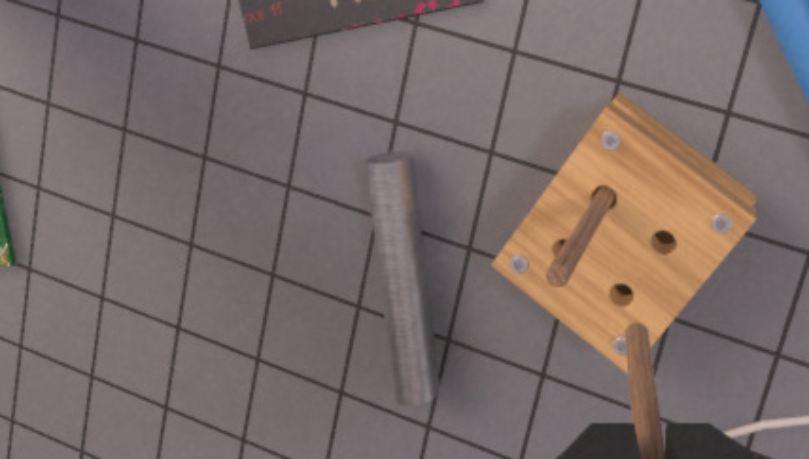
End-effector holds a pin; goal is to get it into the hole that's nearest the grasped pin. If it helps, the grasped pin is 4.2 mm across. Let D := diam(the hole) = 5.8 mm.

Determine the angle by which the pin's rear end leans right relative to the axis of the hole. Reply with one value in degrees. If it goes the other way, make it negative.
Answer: 12
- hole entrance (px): (663, 243)
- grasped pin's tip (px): (636, 332)
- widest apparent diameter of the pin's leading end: 23 px
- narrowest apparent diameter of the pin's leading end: 22 px
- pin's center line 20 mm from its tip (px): (644, 400)
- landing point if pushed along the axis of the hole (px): (663, 243)
